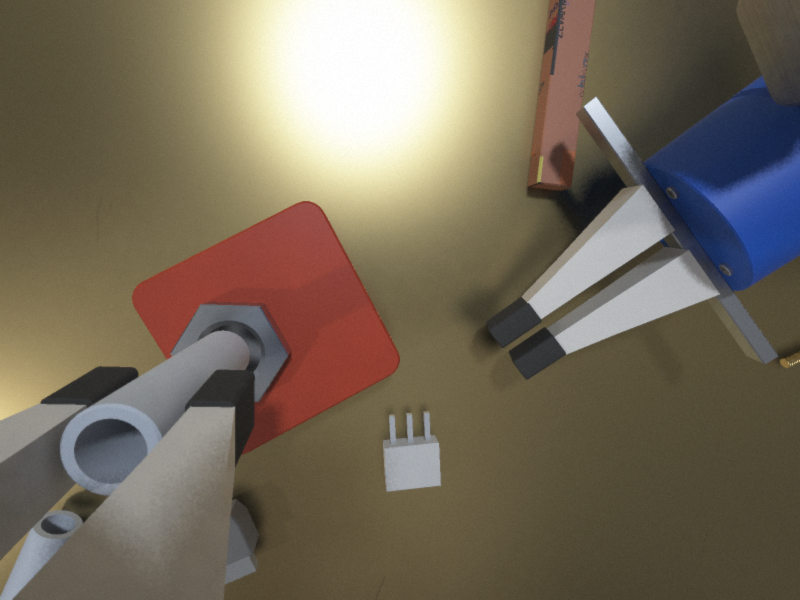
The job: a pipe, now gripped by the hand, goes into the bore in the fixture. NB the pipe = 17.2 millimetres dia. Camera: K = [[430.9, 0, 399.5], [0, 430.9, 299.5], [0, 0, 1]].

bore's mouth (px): [230, 354]
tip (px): [223, 355]
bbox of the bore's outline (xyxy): [199, 325, 259, 382]
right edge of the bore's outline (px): [260, 353]
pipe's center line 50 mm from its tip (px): [160, 409]
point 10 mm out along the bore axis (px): [221, 361]
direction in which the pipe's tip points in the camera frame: [-0.12, -0.11, 0.99]
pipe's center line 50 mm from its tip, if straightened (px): [159, 408]
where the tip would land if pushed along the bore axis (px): [230, 350]
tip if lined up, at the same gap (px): [223, 360]

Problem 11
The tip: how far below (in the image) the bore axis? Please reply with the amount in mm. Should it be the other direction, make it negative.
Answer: -1.5

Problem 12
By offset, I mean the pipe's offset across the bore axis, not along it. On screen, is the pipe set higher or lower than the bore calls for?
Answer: higher

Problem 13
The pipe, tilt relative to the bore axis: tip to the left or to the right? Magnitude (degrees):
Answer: left, 0.3°
